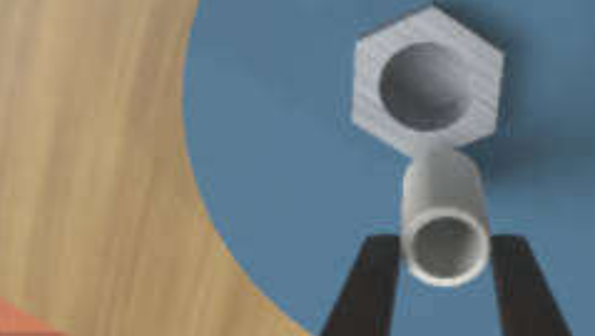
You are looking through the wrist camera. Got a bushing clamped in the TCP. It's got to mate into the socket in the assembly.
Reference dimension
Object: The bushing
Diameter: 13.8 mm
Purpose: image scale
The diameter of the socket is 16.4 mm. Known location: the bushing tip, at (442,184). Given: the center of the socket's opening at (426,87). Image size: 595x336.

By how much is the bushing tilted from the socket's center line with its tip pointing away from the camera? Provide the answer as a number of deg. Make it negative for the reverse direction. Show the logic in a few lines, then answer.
Tip at (442,184)
20 mm back along its center line: (445,236)
If it were straight, that would be at (442,241)
The difference has a component of 5.1 px closer to the camera
At about 5.55 px/mm, that's 5.1 / 5.55 = 0.9 mm
Its rear end leans asin(0.9 / 20) = 3° that way, so its tip points farther from the camera
Final answer: 3

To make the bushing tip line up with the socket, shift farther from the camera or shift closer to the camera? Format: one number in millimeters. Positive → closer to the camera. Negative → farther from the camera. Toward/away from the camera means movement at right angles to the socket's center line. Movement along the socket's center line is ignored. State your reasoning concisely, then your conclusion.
Tip at (442,184), socket at (426,87)
Gap along the axis ≈ 2.0 mm
Pushed straight in, it lands at (442,179)
Its miss has a component of 91.8 px farther from the camera
Scale that way ≈ 5.26 px/mm
Offset = 91.8 / 5.26 = 17.5 mm
Final answer: 17.5

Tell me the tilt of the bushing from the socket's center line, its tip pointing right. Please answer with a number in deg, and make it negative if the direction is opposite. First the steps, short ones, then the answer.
Tip at (442,184)
20 mm back along its center line: (445,236)
If it were straight, that would be at (442,241)
The difference has a component of 2.9 px right
At about 6.42 px/mm, that's 2.9 / 6.42 = 0.5 mm
Its rear end leans asin(0.5 / 20) = 1° that way, so its tip points left
Final answer: -1

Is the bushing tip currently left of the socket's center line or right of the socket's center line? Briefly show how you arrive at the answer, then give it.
Tip at (442,184), socket at (426,87)
Gap along the axis ≈ 2.0 mm
Pushed straight in, it lands at (442,179)
Its miss has a component of 17.2 px right
Scale that way ≈ 5.73 px/mm
Offset = 17.2 / 5.73 = 3.0 mm
Final answer: Right

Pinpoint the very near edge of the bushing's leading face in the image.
(443,148)

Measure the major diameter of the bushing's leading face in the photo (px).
77 px

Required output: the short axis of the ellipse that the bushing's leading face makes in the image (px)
70 px

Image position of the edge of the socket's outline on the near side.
(427,42)

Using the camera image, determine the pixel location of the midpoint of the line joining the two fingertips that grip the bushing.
(445,245)

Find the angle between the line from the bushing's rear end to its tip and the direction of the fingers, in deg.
10 degrees

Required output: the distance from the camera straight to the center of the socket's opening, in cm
14.1 cm

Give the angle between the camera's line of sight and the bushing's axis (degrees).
24 degrees

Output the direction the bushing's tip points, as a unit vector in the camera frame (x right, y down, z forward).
[-0.03, -0.49, 0.87]
